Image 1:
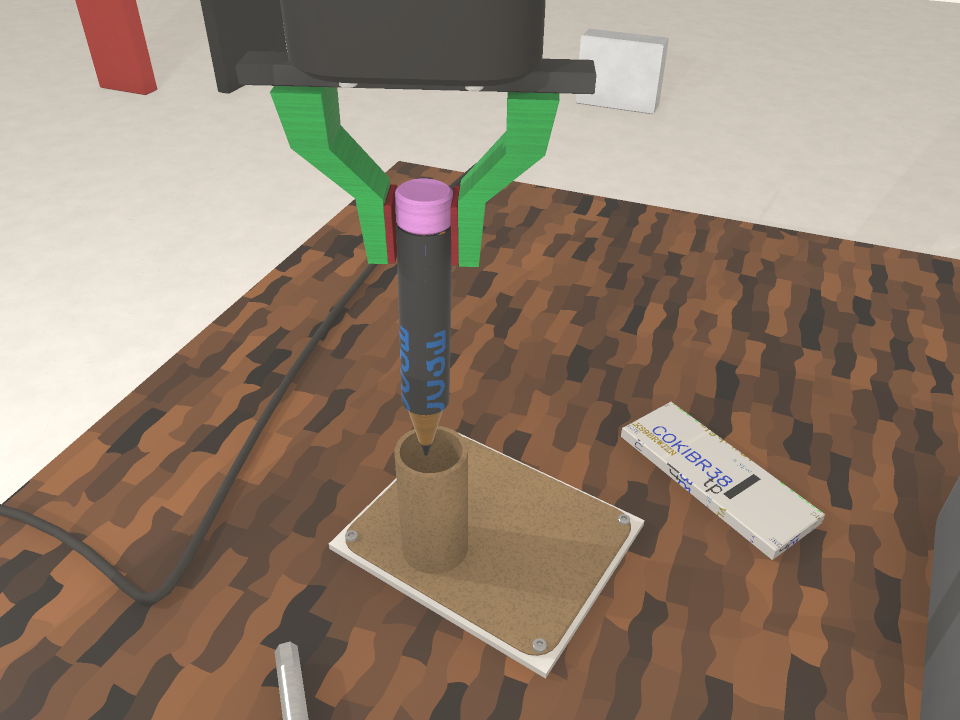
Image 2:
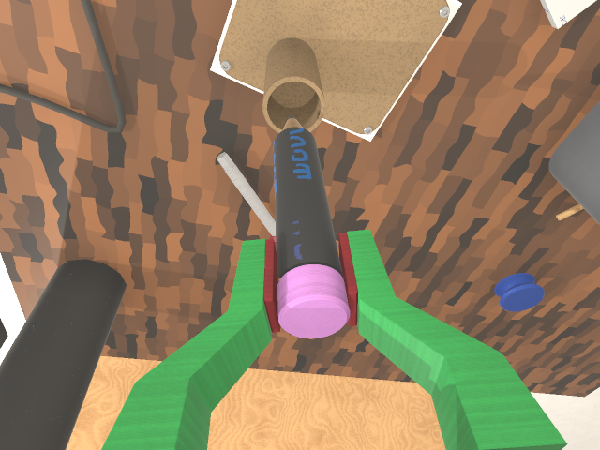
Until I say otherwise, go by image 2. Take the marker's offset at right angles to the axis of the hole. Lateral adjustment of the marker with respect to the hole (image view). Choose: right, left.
Right

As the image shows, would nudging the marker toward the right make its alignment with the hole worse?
No

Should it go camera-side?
Yes.

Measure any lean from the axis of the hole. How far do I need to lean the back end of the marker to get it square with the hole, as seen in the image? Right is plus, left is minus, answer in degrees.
-2°

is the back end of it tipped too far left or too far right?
right

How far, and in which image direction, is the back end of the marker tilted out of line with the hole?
2° to the right
